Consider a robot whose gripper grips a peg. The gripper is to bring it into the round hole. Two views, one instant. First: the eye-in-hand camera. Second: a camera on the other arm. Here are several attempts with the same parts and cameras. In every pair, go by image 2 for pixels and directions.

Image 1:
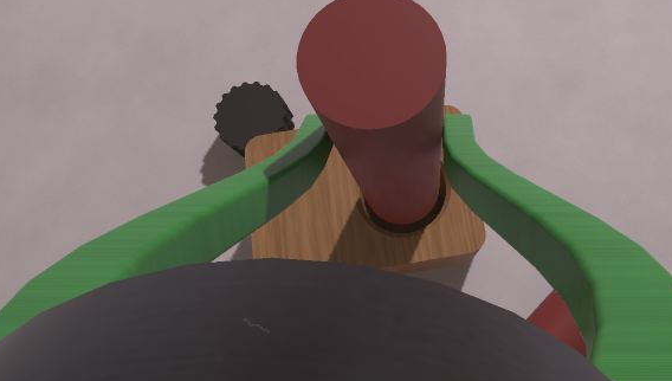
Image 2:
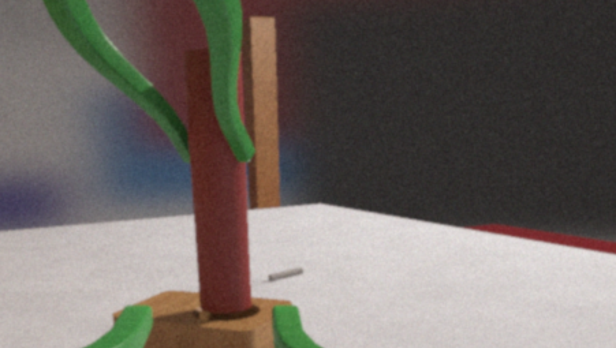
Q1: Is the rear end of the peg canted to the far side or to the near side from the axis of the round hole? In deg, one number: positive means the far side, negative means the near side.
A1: 0

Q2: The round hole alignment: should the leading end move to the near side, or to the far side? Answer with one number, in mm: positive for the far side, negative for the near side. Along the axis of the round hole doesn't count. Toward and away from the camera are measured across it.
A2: 0.0

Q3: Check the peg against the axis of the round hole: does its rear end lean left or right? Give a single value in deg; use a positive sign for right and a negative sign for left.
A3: 0
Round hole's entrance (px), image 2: (226, 311)
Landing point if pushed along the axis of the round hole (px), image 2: (226, 311)
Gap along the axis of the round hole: 2.8 mm

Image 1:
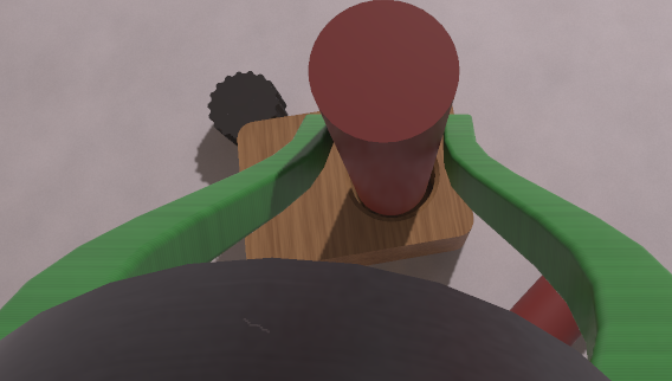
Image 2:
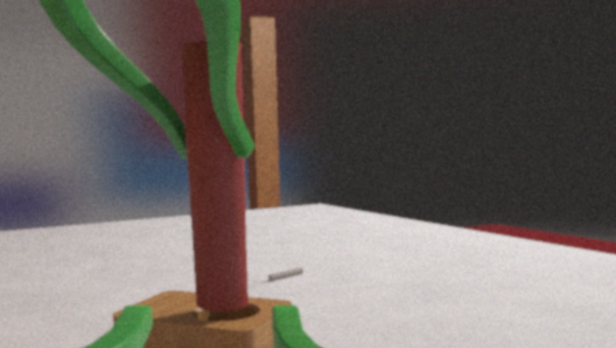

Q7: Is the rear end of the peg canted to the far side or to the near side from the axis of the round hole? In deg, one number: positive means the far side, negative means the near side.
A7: -4

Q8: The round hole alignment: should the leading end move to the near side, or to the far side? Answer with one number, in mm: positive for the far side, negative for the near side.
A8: 2.0

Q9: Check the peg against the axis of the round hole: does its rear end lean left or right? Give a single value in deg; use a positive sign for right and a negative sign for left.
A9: 1
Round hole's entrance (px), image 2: (226, 311)
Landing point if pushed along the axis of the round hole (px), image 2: (222, 312)
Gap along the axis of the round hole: 5.2 mm

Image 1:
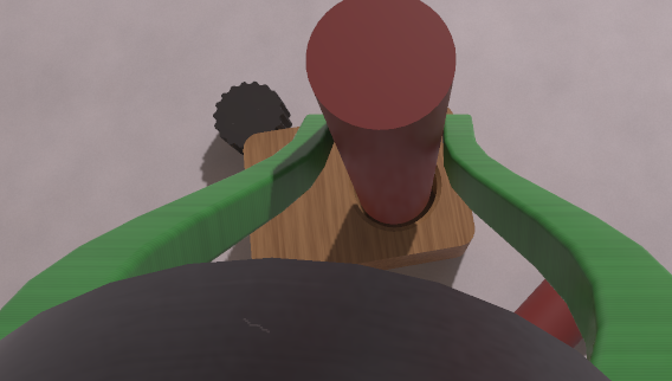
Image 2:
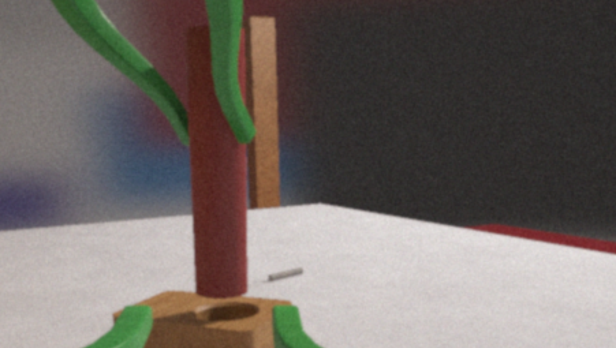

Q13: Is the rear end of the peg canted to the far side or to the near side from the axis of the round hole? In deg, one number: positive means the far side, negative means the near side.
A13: -1

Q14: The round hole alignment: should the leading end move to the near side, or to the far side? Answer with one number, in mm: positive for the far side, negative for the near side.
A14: 2.6

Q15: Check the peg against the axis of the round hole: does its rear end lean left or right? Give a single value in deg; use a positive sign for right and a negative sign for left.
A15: 2
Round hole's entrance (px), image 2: (226, 311)
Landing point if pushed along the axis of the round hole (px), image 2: (222, 312)
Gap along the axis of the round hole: 11.2 mm

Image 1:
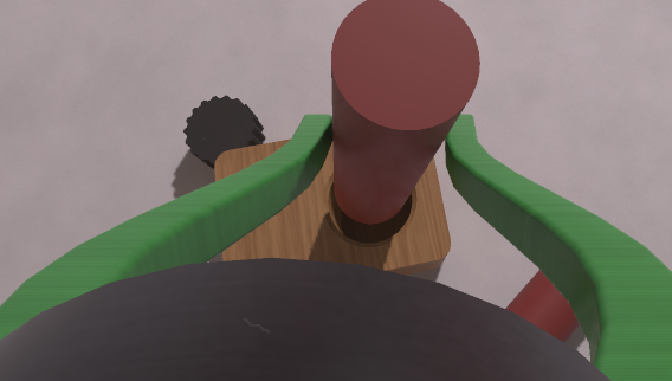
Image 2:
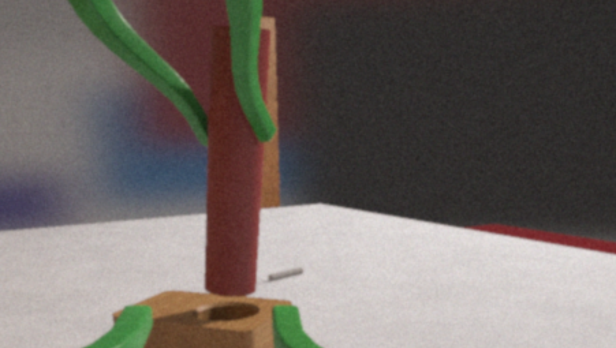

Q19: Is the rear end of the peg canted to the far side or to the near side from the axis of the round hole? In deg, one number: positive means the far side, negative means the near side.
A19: -4

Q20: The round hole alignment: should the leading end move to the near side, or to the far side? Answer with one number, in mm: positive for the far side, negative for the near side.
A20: -1.2

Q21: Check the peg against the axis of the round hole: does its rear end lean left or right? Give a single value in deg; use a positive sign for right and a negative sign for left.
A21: 5
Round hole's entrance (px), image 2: (226, 311)
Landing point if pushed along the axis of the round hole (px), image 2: (231, 310)
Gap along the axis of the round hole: 11.4 mm

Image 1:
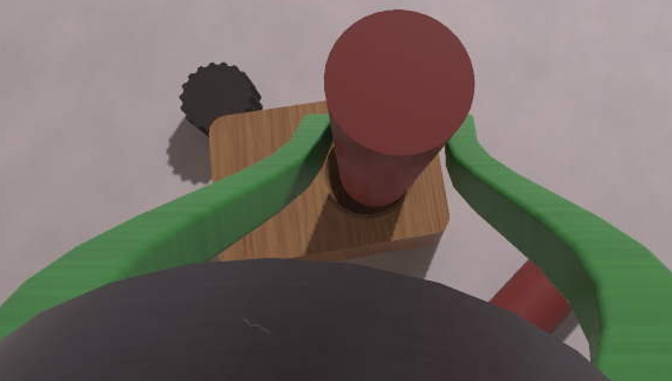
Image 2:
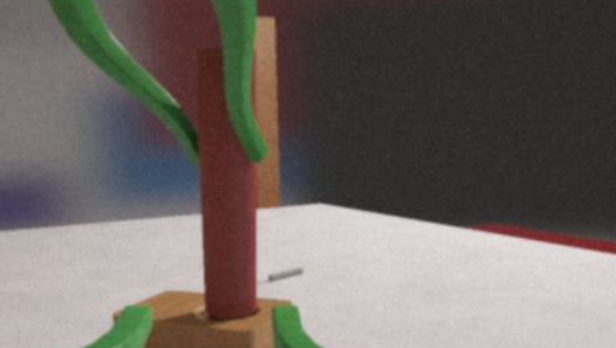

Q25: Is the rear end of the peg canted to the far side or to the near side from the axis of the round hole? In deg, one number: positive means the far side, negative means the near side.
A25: -6

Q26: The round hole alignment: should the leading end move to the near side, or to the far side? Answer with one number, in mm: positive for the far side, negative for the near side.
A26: 2.2

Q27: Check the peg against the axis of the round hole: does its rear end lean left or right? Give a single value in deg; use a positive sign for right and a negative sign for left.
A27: 2
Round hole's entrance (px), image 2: (226, 311)
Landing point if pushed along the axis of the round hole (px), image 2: (231, 311)
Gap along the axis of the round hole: 2.3 mm

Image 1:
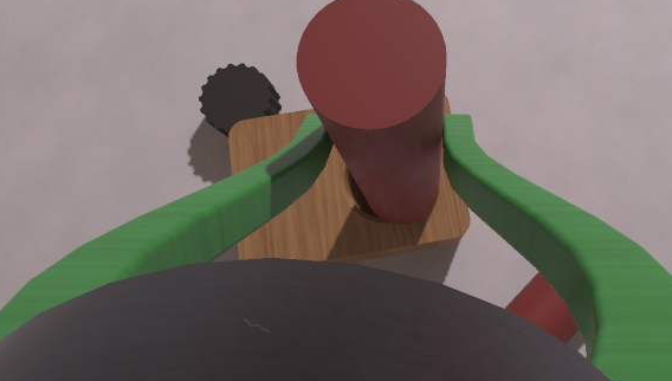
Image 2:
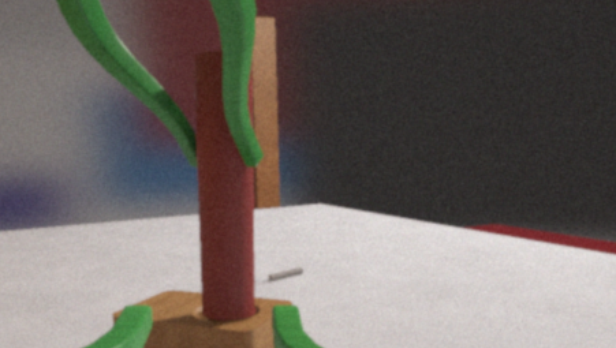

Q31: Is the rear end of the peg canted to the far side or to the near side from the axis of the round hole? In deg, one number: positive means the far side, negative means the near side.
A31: 2

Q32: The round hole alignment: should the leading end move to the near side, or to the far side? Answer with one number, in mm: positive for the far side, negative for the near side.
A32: 7.3

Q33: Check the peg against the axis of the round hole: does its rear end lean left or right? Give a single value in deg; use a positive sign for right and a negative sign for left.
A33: 2
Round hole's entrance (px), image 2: (226, 311)
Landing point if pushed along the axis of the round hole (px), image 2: (228, 314)
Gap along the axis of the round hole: 0.8 mm
